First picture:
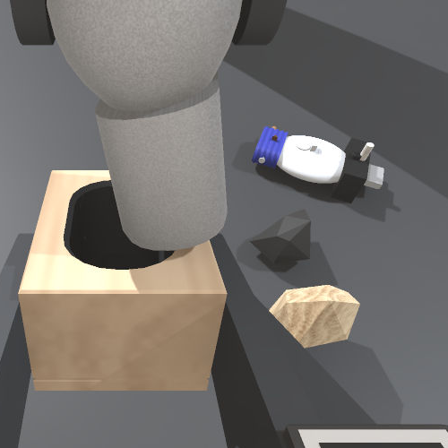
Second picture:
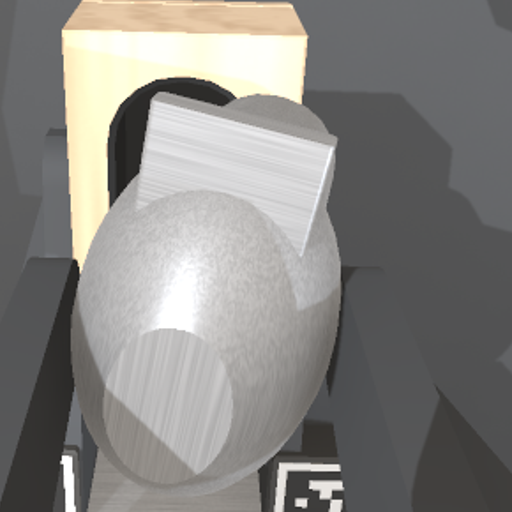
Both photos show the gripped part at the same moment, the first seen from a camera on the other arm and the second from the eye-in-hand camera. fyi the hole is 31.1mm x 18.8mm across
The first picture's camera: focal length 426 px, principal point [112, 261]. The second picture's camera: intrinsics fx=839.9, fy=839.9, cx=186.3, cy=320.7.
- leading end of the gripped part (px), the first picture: [176, 205]
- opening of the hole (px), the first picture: [120, 217]
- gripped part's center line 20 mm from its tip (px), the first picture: [160, 99]
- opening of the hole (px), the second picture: [181, 194]
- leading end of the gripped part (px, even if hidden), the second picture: [256, 200]
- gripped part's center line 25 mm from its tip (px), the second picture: [222, 280]
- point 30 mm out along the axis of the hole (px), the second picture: [175, 296]
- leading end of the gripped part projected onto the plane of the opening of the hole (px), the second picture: [255, 194]
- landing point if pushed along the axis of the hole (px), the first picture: [174, 216]
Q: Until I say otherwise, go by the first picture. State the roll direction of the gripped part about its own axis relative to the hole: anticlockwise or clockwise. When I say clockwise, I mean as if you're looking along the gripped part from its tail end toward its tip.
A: clockwise
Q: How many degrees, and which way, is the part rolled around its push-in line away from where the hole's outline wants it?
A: 9° clockwise.
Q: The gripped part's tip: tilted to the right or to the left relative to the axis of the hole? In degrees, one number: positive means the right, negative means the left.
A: 12
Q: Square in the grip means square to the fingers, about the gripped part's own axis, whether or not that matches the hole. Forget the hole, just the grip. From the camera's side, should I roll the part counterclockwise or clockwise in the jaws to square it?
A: counterclockwise
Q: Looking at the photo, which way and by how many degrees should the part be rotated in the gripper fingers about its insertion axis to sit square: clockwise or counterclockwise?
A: counterclockwise, 9°
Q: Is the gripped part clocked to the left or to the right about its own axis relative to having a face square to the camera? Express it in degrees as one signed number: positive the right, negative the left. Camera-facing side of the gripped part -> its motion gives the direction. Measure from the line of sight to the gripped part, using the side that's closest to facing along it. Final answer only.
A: -6
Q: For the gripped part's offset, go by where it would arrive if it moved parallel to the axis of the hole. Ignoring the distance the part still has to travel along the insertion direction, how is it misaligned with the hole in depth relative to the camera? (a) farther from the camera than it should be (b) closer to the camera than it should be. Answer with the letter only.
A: a
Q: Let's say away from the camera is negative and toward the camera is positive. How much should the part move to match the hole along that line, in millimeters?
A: +1.3 mm
